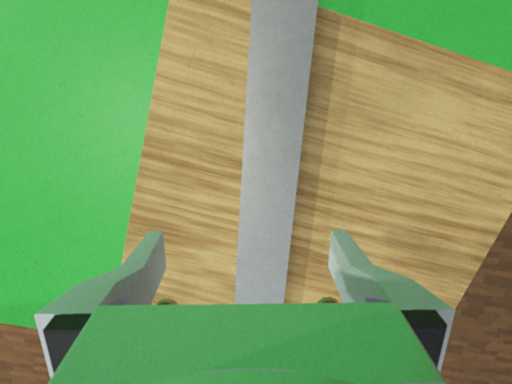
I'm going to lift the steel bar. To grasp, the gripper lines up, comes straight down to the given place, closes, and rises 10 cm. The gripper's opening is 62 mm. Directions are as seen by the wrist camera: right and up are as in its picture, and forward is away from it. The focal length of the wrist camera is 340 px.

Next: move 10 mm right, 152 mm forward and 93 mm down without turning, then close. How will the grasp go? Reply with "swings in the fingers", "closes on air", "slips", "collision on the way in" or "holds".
swings in the fingers
